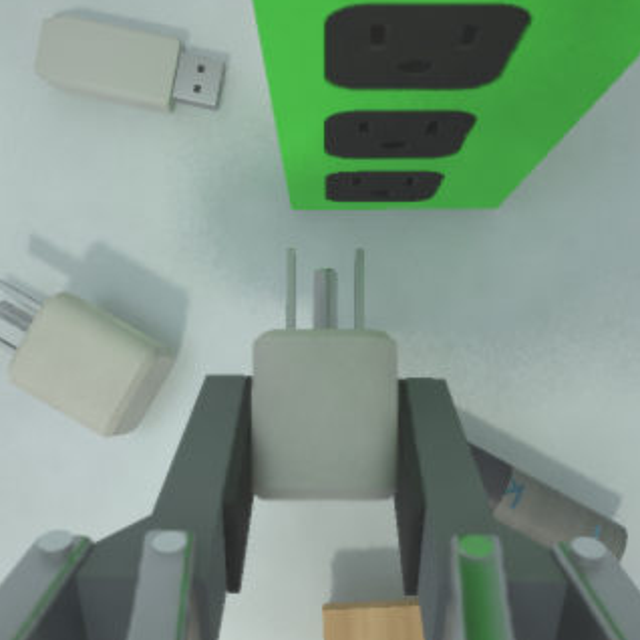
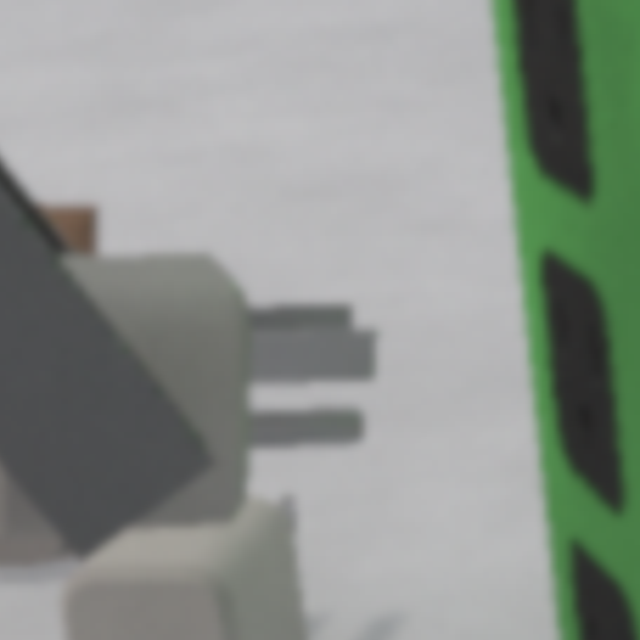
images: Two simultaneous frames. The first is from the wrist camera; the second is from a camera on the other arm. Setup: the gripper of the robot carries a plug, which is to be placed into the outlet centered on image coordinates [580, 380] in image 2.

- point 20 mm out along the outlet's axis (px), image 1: (396, 241)
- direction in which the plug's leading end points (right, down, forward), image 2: [0.93, -0.02, 0.38]
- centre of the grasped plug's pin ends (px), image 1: (325, 261)
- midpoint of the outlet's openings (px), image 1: (396, 137)
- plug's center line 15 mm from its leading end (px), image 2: (242, 385)

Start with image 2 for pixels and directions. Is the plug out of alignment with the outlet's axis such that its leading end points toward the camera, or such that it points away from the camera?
away

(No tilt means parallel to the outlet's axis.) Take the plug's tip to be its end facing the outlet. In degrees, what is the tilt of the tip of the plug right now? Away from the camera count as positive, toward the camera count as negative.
+2°
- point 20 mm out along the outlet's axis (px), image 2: (423, 411)
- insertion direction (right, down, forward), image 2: [0.92, -0.17, 0.35]
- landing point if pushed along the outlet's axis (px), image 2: (545, 344)

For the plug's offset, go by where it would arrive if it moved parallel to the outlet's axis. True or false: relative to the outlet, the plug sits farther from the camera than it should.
True

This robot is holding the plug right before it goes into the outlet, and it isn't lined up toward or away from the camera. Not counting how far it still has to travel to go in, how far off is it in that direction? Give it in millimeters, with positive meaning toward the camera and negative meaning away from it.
-13.0 mm
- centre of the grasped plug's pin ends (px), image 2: (363, 380)
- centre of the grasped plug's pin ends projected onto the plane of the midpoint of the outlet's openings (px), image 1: (324, 136)

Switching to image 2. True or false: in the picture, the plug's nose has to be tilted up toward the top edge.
True

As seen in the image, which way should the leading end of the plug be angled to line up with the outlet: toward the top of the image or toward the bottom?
top

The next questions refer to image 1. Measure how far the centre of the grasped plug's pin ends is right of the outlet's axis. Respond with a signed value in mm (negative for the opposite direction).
-13.9

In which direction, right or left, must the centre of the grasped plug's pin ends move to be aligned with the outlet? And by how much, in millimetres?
13.9 mm right
